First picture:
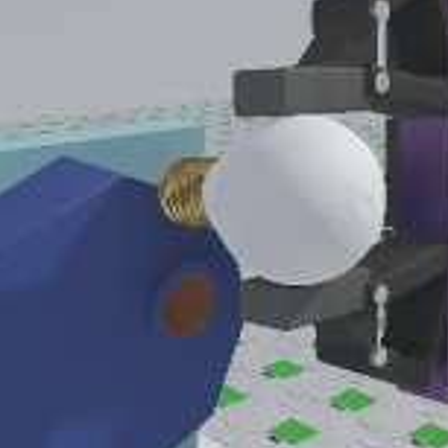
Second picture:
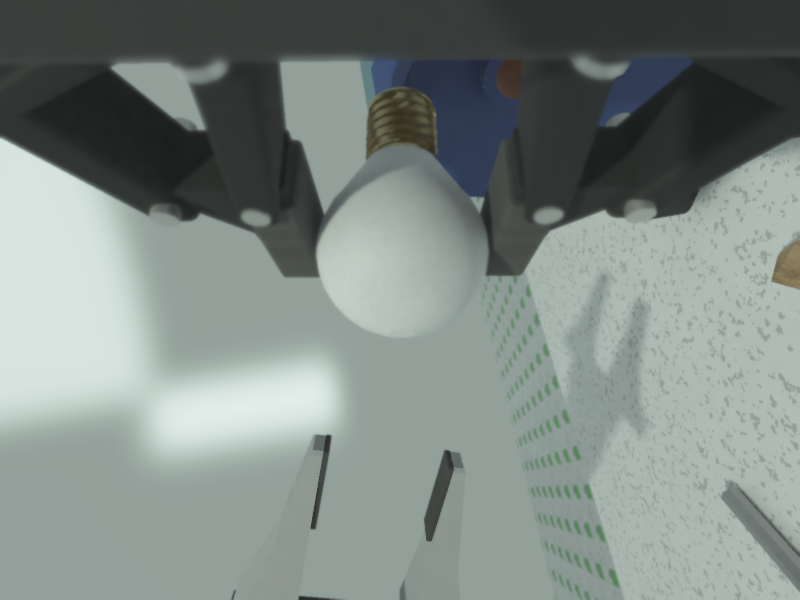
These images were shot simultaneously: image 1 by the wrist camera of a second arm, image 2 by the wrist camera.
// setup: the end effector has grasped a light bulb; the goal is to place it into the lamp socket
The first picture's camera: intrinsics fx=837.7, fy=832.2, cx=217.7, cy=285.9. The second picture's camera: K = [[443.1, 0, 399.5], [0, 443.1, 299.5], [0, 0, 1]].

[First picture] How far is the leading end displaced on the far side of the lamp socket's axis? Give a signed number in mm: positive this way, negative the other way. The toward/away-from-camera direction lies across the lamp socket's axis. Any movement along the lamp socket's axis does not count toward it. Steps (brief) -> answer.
The first picture: leading end at [183, 190], lamp socket at [189, 305]
The second picture: leading end at [401, 112], lamp socket at [533, 69]
Let g be the gap along the axis, d the offset away from the first picture's camera, and s the offset downward in the first picture
s ≈ -26.8 mm
In the first picture it looks -13.3 mm out along the axis: 0.71 g + 0.71 d + 0.06 s = -13.3
In the second picture it looks -5.6 mm out along the axis: 0.74 g - 0.39 d + 0.55 s = -5.6
Solving: g = 2.4 mm, d = -18.9 mm
So: -18.9
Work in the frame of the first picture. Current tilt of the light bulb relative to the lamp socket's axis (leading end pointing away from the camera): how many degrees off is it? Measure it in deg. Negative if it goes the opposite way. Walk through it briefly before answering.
If it were straight, the light bulb would be seen about 42° from end-on
It's seen about 39° from end-on
Its tail end leans 42 - 39 = 3° nearer to the camera, so its leading end points further from the camera
So: 3
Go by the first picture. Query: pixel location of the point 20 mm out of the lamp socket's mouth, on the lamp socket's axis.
[241, 330]
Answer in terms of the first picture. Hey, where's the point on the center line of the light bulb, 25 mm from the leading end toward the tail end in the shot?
[254, 196]
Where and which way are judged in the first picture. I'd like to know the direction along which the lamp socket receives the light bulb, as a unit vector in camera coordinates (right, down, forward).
[-0.66, -0.28, 0.69]
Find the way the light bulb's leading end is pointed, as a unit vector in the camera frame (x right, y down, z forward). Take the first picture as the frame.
[-0.66, -0.14, 0.74]
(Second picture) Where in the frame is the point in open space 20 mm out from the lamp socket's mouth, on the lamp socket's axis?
[557, 136]
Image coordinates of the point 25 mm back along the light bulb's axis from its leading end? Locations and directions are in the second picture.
[401, 199]
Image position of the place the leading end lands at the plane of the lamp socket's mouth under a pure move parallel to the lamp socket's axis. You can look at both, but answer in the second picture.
[399, 105]
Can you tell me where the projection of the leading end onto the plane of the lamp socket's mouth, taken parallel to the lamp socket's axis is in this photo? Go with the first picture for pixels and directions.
[177, 188]
